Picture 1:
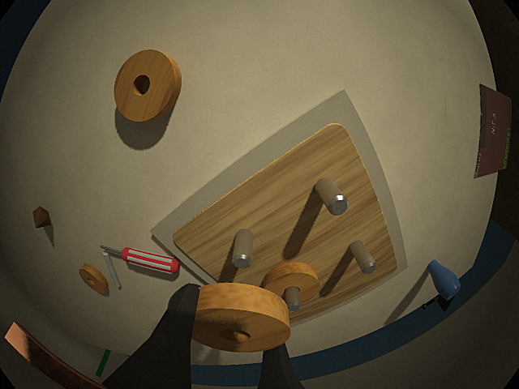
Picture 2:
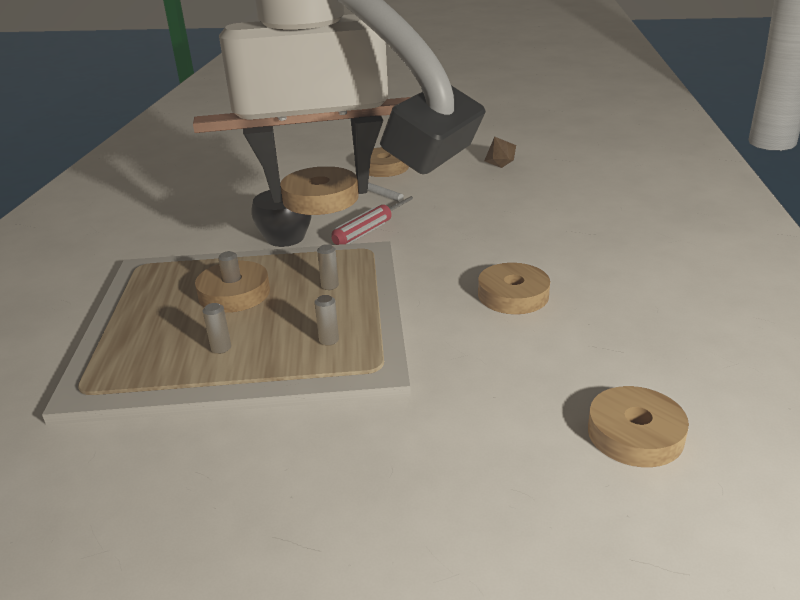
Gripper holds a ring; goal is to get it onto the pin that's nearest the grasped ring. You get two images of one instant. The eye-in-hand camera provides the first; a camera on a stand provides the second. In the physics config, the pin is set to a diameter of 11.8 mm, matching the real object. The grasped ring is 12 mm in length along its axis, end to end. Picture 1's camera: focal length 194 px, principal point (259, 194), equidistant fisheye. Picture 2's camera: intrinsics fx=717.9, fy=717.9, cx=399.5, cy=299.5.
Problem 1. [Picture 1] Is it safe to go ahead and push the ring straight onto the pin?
Yes. It's lined up and straight, so push it straight on.
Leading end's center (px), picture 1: (236, 312)
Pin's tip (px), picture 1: (241, 263)
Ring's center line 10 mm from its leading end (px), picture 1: (235, 331)
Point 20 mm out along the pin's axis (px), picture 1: (238, 290)
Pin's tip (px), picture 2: (325, 247)
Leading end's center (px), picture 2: (320, 198)
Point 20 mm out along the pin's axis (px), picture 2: (322, 218)
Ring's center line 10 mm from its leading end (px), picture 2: (319, 183)
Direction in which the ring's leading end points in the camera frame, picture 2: [0.04, 0.85, 0.53]
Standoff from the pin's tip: 33.5 mm
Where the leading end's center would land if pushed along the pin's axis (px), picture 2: (325, 247)
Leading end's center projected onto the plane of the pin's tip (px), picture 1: (241, 263)
